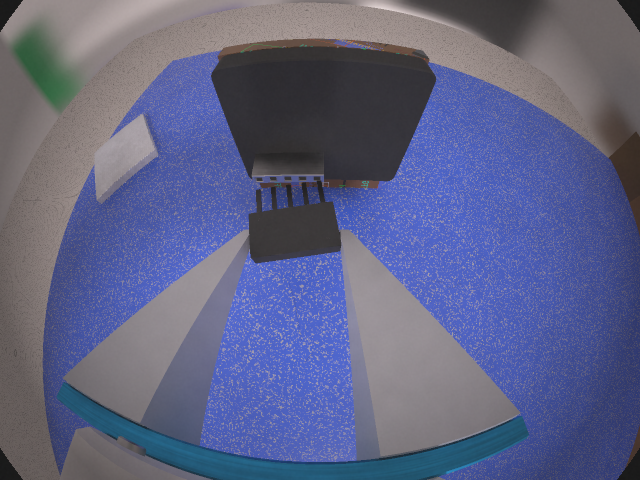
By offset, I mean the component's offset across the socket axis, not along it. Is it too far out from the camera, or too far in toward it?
Too far in toward the camera, 1.9 mm.
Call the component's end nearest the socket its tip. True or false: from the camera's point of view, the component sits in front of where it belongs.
True
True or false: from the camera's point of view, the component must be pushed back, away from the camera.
True
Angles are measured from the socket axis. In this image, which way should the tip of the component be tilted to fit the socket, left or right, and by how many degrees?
Right, 8.7 degrees
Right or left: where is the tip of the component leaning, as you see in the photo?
left
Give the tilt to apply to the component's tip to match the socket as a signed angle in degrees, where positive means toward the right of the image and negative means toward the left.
+8.7°
